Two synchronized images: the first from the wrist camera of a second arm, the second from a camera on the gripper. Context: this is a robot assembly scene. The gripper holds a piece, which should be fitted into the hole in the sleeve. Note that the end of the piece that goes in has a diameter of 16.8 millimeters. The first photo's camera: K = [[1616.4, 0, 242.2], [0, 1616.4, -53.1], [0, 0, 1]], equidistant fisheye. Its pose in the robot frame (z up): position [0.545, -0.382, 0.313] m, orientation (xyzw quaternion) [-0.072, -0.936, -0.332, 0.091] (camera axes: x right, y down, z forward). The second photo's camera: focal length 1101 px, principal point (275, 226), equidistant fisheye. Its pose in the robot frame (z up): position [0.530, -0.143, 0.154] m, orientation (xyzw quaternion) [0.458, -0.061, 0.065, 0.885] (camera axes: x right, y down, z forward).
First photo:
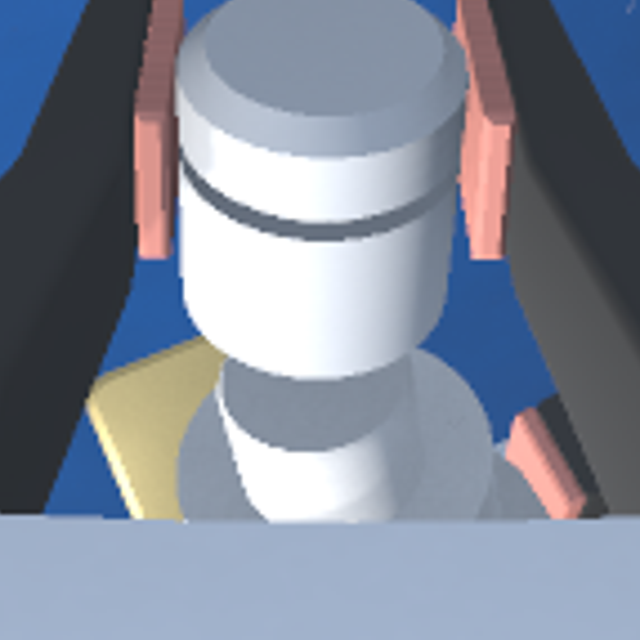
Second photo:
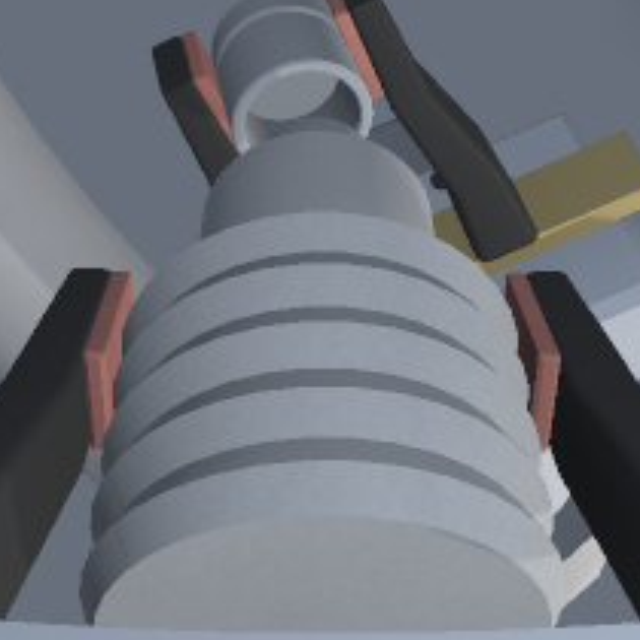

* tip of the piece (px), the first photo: (313, 374)
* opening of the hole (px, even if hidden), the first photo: (314, 285)
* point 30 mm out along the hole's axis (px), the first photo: (304, 513)
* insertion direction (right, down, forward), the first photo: [0.00, -0.84, -0.54]
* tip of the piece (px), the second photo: (315, 167)
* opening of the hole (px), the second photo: (302, 123)
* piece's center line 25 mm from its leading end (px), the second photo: (318, 286)
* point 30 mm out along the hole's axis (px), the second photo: (349, 259)
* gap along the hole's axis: 10.9 mm
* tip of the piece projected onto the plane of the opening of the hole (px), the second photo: (300, 122)
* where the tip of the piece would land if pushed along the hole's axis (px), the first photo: (318, 282)
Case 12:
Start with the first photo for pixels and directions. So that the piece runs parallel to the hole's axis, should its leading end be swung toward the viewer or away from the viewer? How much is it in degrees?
away, 7°
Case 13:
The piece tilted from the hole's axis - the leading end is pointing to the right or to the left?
left
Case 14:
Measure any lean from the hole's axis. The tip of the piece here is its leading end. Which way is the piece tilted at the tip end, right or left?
Left
